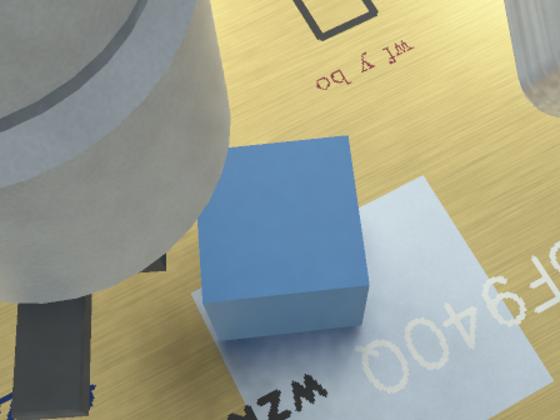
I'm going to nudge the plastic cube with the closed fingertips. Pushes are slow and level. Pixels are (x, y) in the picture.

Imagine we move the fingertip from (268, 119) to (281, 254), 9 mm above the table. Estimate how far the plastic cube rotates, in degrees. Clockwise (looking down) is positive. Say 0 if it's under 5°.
0
